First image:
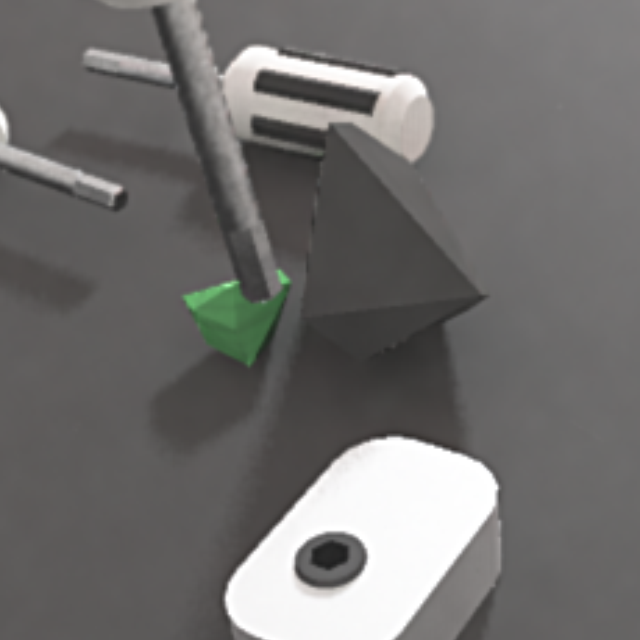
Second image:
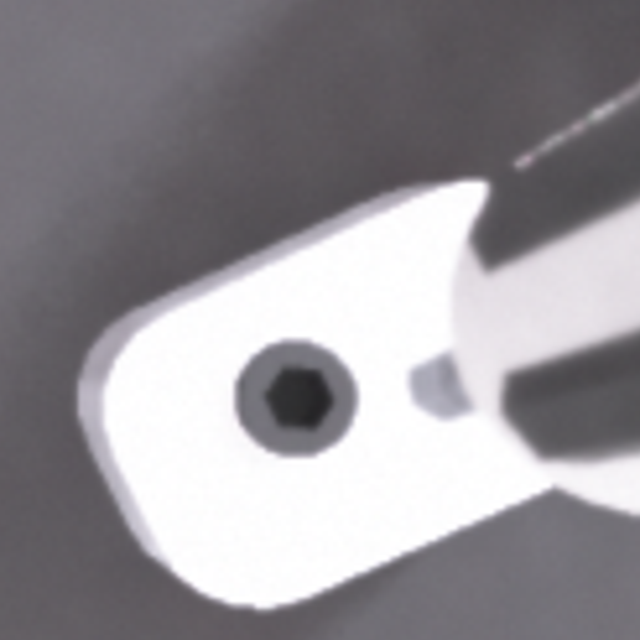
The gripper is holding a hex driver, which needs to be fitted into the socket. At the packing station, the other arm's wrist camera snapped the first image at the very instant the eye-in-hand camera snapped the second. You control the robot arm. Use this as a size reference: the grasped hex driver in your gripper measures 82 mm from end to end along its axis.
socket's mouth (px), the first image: (330, 555)
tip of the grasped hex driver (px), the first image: (262, 294)
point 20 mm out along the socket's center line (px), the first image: (311, 441)
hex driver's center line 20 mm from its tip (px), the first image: (216, 145)
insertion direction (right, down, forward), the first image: [0.03, 0.83, 0.56]
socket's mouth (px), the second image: (299, 398)
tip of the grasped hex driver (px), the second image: (440, 387)
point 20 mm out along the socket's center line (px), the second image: (368, 416)
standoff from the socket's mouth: 41.8 mm
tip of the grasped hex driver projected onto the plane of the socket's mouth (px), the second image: (280, 355)
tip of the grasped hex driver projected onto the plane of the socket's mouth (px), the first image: (307, 545)
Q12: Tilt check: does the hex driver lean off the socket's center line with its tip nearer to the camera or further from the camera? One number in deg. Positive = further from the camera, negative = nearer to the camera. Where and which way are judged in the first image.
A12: -6
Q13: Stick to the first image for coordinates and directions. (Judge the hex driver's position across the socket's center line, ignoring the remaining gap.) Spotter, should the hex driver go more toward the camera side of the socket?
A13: Yes
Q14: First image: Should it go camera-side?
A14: Yes.
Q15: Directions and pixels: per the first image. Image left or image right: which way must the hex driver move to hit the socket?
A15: Image right
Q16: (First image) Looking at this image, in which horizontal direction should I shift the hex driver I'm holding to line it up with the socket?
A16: To the right.
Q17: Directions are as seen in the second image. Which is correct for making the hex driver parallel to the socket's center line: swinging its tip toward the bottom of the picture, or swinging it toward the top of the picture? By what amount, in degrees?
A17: 8 deg up
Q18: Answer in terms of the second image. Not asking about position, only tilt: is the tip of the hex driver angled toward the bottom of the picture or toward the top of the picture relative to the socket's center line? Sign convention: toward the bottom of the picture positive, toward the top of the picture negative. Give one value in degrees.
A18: 8
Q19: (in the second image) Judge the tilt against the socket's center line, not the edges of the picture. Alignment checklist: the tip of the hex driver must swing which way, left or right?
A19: left
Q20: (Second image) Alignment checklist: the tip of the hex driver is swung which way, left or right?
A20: right
